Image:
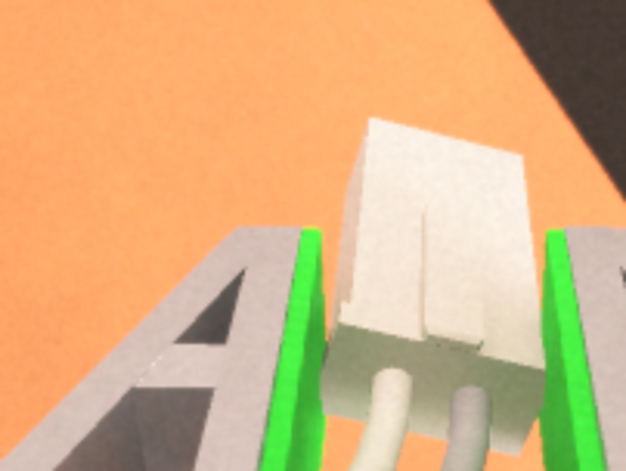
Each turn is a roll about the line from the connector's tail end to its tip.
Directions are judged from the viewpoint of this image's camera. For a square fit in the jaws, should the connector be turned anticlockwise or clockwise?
anticlockwise
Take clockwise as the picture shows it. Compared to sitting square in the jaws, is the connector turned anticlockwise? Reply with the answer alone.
no
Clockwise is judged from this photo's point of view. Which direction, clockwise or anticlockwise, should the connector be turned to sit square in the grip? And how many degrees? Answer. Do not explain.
17° anticlockwise
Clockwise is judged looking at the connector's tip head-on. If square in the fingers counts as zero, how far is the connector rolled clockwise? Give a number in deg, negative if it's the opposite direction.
-17
